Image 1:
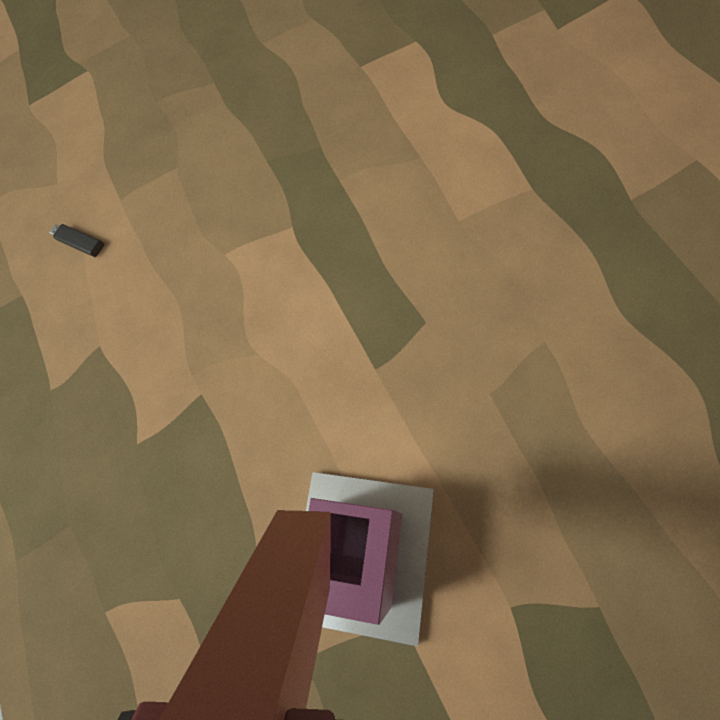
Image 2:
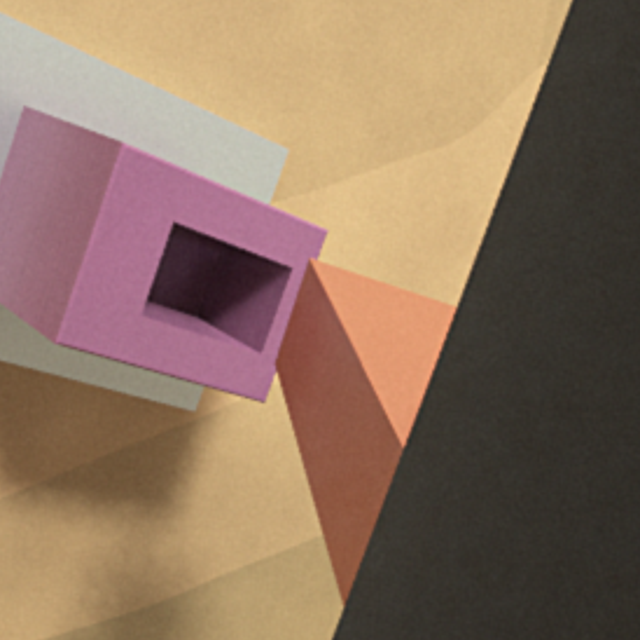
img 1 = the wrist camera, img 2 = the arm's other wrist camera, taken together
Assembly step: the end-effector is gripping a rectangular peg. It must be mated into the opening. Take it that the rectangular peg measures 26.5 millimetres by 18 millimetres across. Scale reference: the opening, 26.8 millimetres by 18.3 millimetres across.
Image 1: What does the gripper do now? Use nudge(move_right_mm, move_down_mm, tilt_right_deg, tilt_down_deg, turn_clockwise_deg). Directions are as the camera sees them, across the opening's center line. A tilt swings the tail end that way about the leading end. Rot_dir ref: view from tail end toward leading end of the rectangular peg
nudge(4.5, 1.1, -6, -23, 5)
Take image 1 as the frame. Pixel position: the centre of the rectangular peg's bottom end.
(303, 549)
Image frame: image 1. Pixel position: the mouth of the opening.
(344, 548)
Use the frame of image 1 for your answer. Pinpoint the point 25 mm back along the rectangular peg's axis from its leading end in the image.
(290, 588)
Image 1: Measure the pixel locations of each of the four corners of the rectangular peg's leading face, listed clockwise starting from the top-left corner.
(277, 510), (330, 511), (329, 588), (277, 586)
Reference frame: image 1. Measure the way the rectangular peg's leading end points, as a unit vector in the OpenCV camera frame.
[0.04, -0.07, 1.00]
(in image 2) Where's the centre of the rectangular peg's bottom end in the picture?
(370, 336)
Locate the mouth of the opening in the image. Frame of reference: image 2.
(219, 290)
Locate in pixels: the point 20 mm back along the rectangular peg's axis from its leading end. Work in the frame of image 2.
(391, 375)
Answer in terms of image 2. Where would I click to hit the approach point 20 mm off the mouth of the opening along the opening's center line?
(270, 317)
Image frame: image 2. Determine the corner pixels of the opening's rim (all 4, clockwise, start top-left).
(173, 221), (292, 267), (261, 354), (140, 315)
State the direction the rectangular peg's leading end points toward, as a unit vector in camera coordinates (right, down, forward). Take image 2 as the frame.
[-0.25, -0.42, 0.87]
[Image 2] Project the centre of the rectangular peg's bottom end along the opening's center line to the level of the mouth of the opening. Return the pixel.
(229, 268)
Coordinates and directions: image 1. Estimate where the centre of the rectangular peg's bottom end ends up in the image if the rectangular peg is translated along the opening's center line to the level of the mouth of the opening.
(334, 545)
